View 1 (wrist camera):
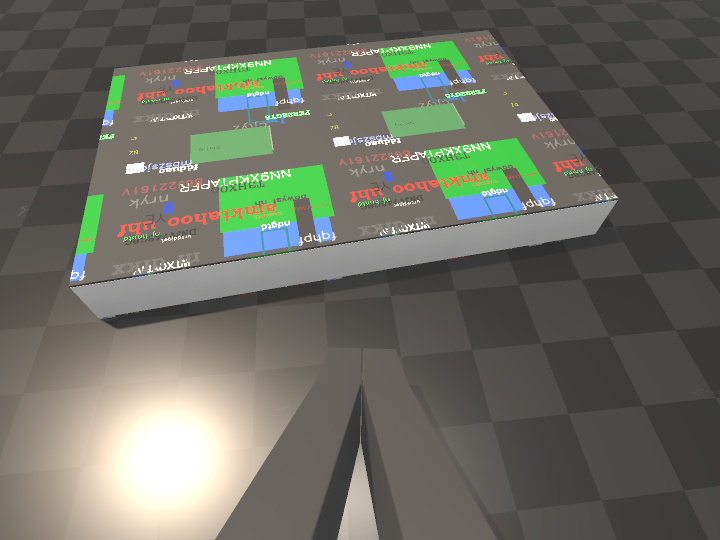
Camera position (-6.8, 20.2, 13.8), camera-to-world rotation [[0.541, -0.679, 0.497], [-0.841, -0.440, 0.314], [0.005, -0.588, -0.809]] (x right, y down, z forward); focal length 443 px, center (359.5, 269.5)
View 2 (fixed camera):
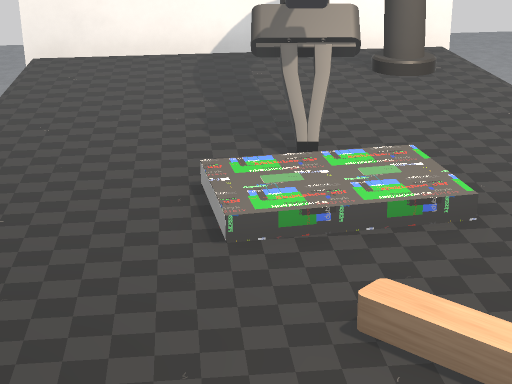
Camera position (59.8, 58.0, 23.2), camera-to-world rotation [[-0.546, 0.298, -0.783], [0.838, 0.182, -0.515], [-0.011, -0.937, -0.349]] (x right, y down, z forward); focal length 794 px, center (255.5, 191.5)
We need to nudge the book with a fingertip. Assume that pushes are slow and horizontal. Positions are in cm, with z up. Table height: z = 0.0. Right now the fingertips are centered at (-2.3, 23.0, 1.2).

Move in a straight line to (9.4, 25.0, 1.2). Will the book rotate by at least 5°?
Yes.
